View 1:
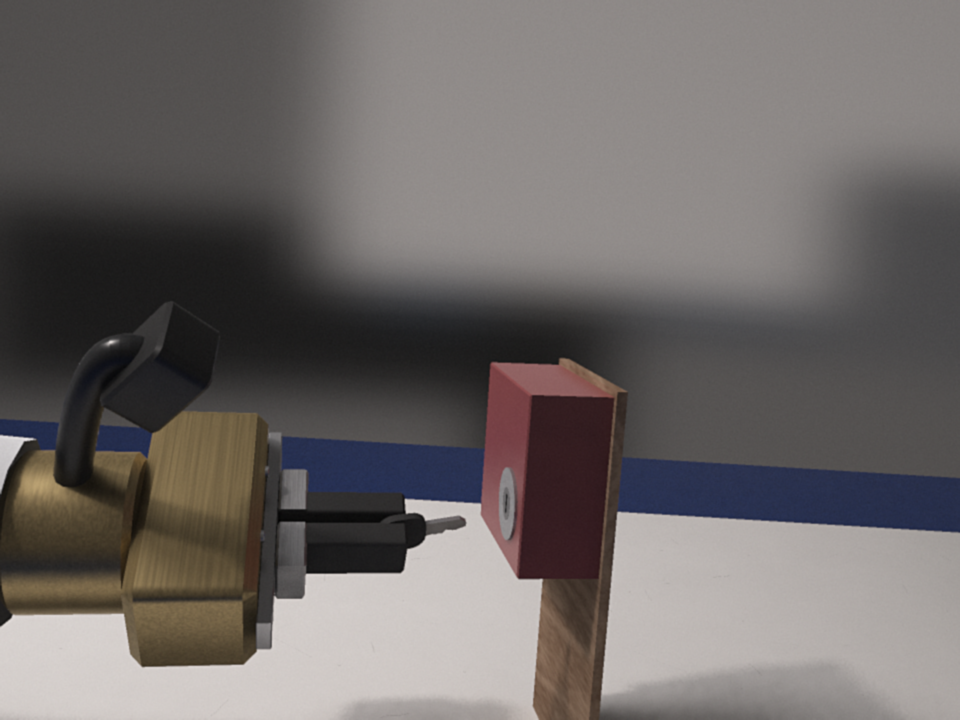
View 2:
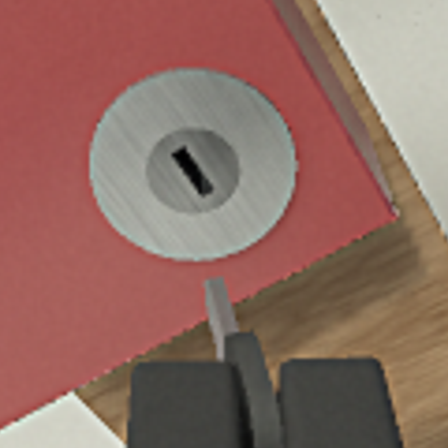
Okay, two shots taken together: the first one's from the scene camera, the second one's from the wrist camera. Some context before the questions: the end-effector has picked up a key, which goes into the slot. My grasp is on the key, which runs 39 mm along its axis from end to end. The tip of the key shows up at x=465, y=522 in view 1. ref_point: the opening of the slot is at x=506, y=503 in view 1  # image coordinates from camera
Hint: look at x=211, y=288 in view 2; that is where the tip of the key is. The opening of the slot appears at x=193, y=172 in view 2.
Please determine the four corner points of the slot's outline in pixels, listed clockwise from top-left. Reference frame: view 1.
x=506, y=492, x=507, y=494, x=506, y=513, x=505, y=512
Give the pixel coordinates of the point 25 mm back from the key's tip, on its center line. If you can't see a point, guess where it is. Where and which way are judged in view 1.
x=409, y=531
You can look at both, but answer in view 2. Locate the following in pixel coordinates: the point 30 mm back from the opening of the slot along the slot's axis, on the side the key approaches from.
x=193, y=280
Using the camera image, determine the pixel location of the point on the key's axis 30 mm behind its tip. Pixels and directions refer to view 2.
x=253, y=436
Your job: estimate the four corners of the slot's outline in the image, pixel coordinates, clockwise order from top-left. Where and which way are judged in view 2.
x=170, y=154, x=184, y=145, x=215, y=189, x=201, y=197
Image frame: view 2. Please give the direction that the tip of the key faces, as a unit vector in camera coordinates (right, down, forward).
[-0.18, -0.67, 0.72]
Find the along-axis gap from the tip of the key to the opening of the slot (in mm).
16.9 mm
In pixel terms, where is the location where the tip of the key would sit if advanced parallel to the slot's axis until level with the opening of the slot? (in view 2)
x=209, y=229
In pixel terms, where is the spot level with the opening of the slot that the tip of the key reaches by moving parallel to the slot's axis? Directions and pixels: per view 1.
x=503, y=522
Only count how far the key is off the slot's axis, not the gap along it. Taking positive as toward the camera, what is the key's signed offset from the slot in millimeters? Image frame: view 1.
-6.1 mm
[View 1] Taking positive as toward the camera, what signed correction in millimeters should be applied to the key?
+6.1 mm
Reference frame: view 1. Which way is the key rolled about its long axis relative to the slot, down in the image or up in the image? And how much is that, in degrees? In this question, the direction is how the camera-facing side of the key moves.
Down, 32°
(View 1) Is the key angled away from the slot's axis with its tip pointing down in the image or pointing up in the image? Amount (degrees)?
Up, 9°
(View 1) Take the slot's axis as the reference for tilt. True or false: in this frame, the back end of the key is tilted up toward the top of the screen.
False
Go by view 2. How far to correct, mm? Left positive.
2.4 mm
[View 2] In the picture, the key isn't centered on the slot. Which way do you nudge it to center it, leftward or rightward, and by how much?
Leftward, 2.4 mm
